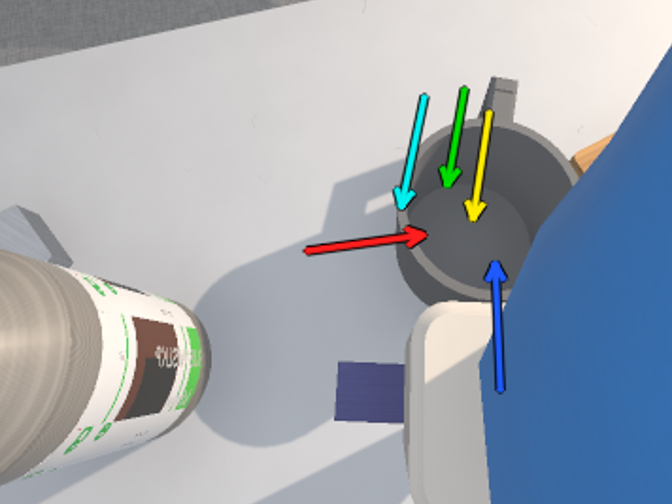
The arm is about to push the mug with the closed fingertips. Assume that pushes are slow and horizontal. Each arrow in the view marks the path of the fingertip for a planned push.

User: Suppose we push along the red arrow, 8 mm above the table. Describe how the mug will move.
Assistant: It slides along with almost no turn.
